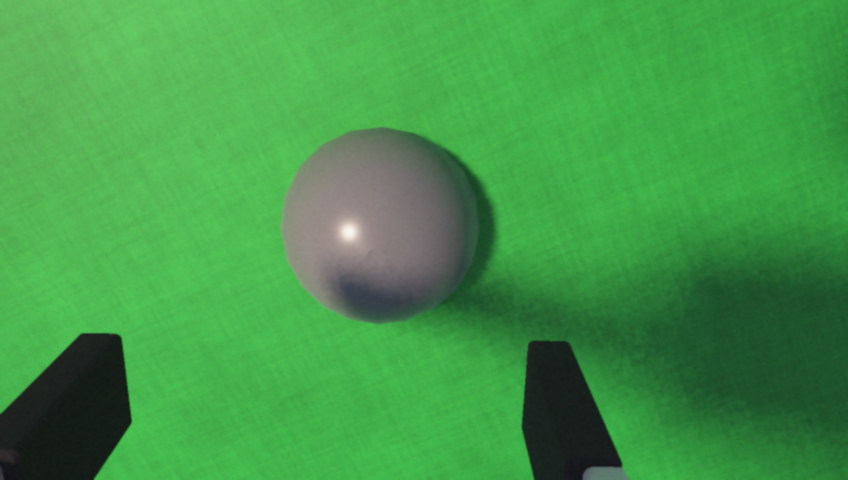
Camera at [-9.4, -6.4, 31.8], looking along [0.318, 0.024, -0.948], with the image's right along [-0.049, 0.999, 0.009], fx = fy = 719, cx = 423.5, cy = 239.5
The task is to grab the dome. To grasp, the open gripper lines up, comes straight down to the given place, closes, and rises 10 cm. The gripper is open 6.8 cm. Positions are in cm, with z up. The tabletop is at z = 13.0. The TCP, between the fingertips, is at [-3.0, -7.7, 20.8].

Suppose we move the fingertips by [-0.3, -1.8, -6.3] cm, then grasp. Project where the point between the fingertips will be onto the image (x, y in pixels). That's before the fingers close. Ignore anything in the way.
[285, 245]

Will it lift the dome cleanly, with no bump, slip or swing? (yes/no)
no
